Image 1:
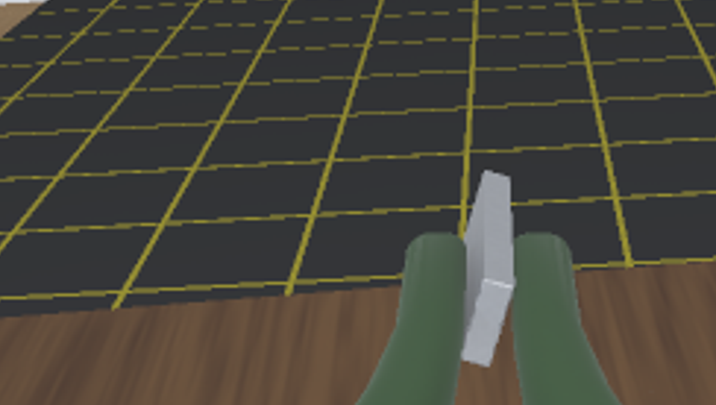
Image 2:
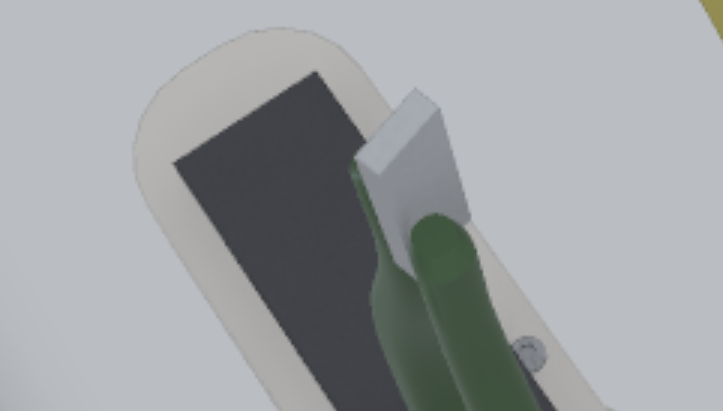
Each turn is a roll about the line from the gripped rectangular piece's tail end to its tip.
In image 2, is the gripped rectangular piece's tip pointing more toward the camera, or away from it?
Toward
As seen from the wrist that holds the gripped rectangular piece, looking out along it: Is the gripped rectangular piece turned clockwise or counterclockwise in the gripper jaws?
Clockwise
